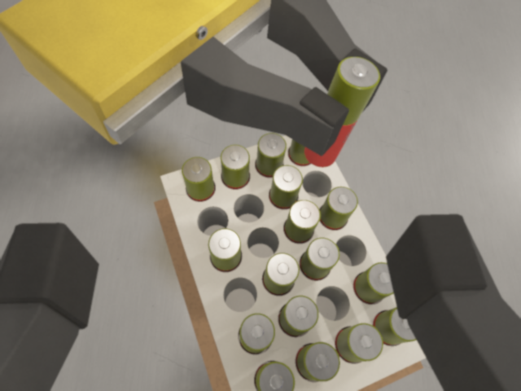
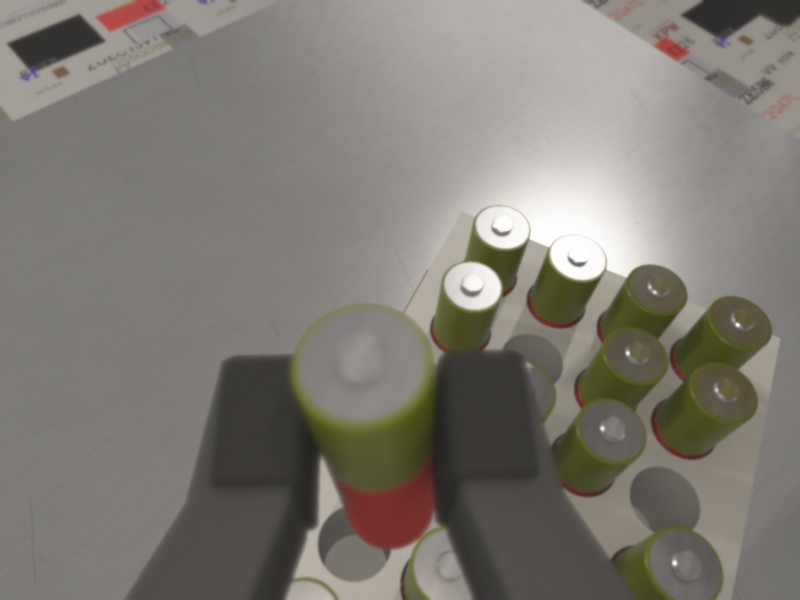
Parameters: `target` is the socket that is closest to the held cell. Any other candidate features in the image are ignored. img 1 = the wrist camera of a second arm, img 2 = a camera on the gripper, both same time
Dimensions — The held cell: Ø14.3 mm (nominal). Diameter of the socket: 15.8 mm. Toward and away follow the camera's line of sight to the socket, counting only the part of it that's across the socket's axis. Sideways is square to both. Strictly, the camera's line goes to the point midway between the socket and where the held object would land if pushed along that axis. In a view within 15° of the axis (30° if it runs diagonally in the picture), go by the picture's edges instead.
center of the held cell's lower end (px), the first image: [320, 154]
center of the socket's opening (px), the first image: [317, 183]
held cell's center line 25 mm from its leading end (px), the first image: [336, 118]
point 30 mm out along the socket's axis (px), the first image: [328, 155]
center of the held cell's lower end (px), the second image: [390, 504]
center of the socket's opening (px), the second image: [354, 542]
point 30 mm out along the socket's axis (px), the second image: [353, 504]
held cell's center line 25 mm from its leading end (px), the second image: [379, 450]
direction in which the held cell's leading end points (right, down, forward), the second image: [0.05, 0.55, 0.84]
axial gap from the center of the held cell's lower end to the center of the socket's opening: 37.3 mm
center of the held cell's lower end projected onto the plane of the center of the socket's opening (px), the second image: [383, 551]
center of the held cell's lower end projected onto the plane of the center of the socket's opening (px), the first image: [307, 189]
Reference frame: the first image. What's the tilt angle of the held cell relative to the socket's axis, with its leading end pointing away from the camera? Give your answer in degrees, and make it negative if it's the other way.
-5
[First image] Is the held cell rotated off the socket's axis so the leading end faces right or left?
left
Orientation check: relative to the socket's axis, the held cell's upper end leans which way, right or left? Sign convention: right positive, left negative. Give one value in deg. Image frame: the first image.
3
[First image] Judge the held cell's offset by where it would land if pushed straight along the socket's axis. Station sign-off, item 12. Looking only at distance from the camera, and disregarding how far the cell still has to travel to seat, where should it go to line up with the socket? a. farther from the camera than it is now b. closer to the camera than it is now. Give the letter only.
a
